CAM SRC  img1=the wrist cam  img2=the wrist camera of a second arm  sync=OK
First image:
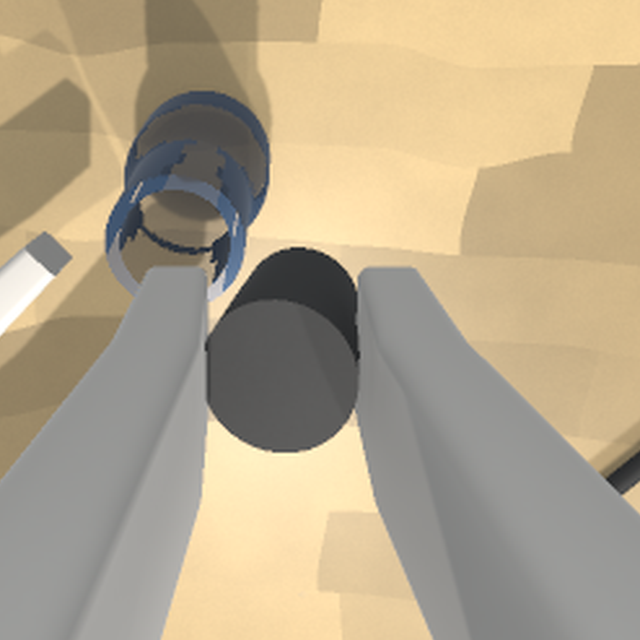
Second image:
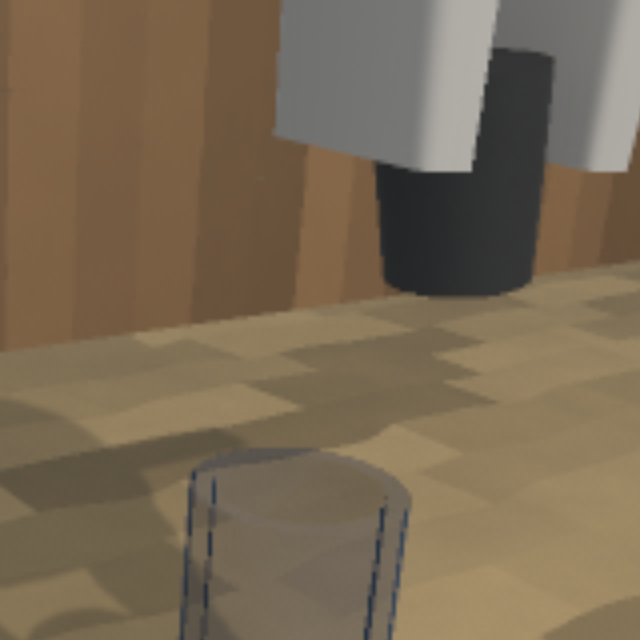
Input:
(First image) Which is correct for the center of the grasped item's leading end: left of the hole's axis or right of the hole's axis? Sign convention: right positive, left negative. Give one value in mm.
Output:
22.0

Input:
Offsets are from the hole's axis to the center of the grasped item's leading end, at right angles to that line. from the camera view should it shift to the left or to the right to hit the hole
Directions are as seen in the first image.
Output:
to the left

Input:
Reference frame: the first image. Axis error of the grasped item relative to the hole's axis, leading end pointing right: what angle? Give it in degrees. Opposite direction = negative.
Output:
8

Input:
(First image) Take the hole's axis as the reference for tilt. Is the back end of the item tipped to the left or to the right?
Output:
left

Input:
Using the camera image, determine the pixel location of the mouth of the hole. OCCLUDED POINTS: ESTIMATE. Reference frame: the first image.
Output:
(174, 243)

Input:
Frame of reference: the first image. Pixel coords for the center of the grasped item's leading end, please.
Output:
(301, 303)

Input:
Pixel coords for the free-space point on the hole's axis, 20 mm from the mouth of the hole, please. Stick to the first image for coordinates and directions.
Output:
(159, 288)

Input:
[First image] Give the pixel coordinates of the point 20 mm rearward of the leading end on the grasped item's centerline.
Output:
(283, 361)

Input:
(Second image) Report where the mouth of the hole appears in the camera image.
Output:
(300, 487)

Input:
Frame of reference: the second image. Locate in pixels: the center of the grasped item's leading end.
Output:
(457, 275)

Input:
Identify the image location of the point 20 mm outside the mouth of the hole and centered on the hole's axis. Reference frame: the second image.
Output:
(317, 318)

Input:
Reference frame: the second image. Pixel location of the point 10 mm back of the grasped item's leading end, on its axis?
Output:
(458, 191)

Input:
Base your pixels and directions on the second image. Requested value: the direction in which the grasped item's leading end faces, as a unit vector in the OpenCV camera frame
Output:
[0.04, 0.91, 0.42]

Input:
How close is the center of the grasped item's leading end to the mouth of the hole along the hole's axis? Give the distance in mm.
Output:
22.8 mm

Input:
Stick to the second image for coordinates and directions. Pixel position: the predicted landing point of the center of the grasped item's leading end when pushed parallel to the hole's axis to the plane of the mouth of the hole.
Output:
(432, 453)

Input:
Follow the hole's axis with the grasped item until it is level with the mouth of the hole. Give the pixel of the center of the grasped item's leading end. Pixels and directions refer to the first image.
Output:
(298, 249)

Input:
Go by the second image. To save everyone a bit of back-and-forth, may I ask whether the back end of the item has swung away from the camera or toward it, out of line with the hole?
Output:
Toward

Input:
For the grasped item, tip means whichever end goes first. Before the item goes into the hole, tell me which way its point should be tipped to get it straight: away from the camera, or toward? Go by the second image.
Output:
Toward
